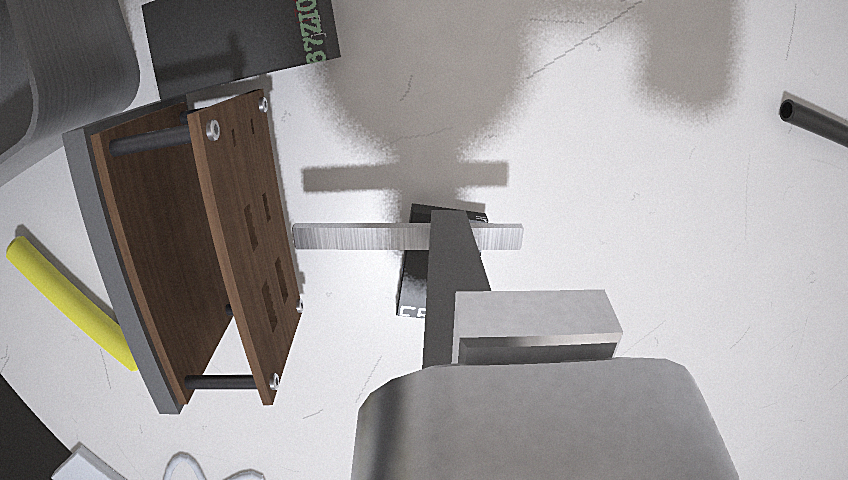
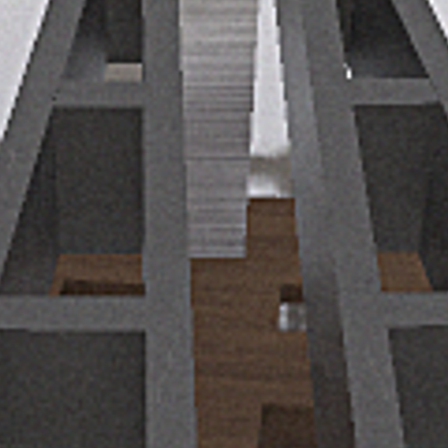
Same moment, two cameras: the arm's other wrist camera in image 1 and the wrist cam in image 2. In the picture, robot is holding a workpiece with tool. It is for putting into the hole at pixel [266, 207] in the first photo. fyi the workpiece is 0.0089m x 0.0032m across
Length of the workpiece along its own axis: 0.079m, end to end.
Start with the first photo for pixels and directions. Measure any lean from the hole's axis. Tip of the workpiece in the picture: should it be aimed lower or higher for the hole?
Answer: lower
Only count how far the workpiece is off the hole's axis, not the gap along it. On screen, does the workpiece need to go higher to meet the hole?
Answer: Yes
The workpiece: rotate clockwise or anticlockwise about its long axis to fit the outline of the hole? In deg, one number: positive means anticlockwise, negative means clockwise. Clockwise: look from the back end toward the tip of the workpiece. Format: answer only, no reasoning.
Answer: -10
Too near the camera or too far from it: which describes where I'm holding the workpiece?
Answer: Too far from it.
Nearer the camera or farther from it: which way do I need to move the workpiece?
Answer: Nearer the camera.
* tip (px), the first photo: [293, 236]
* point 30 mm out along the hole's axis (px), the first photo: [351, 198]
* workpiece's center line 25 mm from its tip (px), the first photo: [364, 236]
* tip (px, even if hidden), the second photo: [202, 251]
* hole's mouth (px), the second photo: [103, 294]
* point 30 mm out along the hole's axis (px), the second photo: [82, 86]
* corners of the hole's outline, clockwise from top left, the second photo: [64, 278], [151, 284], [144, 311], [56, 304]
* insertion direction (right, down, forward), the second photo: [0.07, 0.87, 0.50]
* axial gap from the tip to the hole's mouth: 7.9 mm
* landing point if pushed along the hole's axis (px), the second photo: [205, 302]
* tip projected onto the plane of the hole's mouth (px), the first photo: [272, 238]
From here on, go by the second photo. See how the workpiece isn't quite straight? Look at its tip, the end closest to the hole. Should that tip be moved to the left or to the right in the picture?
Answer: Right
